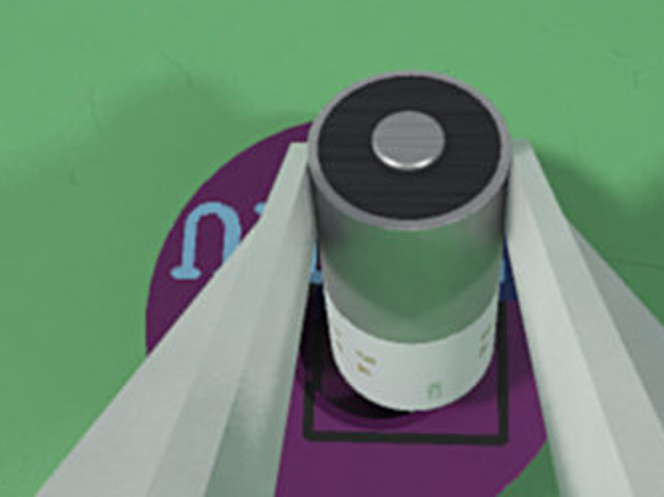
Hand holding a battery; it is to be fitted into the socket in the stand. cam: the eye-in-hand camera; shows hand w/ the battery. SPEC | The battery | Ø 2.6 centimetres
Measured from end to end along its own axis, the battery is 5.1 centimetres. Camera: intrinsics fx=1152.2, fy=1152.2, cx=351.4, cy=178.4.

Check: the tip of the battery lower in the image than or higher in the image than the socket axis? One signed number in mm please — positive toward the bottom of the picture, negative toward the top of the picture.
1.9
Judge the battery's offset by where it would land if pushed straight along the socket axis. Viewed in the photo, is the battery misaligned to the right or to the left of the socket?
Right
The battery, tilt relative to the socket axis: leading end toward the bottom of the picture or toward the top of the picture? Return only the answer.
down
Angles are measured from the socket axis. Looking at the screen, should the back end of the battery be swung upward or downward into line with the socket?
downward
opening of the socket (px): [379, 334]
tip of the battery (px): [412, 337]
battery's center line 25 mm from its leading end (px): [410, 252]
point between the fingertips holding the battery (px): [409, 174]
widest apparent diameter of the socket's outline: 164 px
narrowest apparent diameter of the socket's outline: 160 px
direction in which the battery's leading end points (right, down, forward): [0.05, 0.60, 0.80]
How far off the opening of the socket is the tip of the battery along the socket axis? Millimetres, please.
Hard to tell when looking along the axis: about 0 to 14 mm. A look from the side would help.
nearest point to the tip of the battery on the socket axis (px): [379, 325]
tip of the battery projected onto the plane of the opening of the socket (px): [411, 345]
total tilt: 17°
